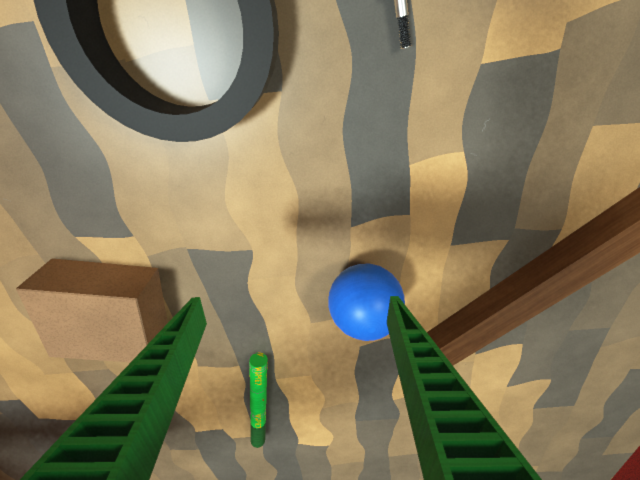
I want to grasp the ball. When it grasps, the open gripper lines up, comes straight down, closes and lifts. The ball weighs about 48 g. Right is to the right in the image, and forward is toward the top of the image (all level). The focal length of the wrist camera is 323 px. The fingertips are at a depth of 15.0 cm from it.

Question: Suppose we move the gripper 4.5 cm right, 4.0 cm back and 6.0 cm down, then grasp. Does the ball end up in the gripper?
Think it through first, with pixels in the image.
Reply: Open fingertips: [306, 290] and [430, 289]
Their height above the table: 2.8 cm
Way in: clear.
The fingers overlap it by 2.6 cm from their tips.
Width at the pads: 5.2 cm
Once gripped, the pads press on it head-on.
Weight: about 48 g
Center of mass: [365, 301], 1.2 cm horizontally from the middle of where it's gripped
The pads can hold that.
Answer: Yes

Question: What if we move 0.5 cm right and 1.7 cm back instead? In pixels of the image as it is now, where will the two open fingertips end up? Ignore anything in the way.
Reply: [219, 335] and [393, 334]

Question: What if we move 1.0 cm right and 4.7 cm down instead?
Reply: [243, 253] and [389, 252]
